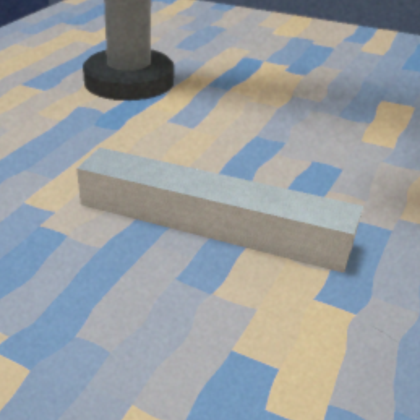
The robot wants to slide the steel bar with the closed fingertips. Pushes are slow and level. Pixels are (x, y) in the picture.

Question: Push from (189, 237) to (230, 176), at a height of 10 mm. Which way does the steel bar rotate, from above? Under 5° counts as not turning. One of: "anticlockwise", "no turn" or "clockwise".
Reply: clockwise
